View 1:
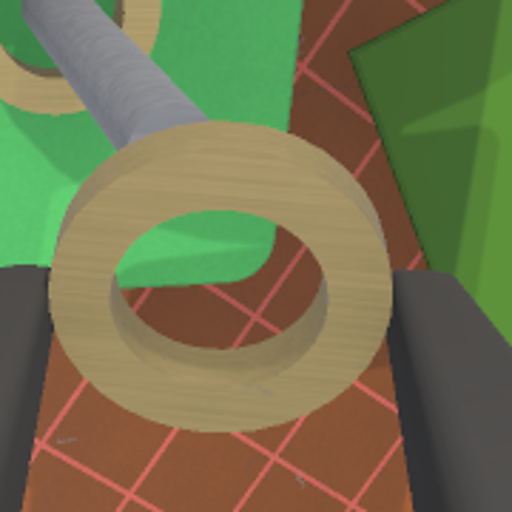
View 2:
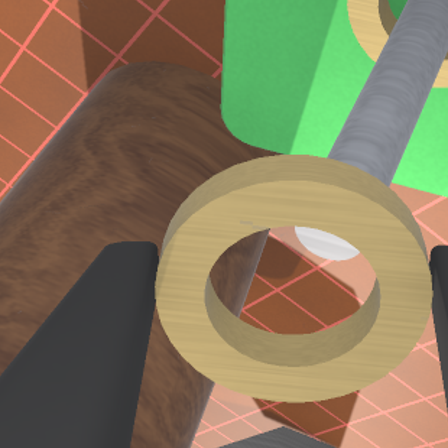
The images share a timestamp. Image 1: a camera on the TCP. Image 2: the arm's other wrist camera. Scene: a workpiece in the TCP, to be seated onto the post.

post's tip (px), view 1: [172, 149]
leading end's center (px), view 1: [218, 266]
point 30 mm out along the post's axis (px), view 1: [314, 320]
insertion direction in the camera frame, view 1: [-0.21, -0.43, 0.88]
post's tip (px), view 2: [329, 232]
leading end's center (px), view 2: [292, 269]
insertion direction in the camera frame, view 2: [0.39, -0.64, 0.66]
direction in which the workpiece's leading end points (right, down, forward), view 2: [0.10, -0.57, 0.82]
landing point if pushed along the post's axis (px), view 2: [329, 193]
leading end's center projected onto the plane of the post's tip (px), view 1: [175, 208]
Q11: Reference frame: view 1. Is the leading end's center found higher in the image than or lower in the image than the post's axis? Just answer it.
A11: lower
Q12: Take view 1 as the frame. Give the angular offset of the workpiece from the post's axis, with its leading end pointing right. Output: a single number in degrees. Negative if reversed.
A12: 17
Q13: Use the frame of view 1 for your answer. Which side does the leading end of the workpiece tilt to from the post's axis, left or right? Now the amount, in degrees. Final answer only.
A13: right, 17°
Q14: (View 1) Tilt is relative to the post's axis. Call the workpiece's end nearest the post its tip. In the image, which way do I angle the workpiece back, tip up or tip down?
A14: Tip down
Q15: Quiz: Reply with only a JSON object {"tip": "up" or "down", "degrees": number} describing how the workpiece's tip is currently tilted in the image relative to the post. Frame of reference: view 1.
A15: {"tip": "up", "degrees": 9}
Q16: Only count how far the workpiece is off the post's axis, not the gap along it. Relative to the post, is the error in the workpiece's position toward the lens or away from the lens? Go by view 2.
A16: Toward the lens
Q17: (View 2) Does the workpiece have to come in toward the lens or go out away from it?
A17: out
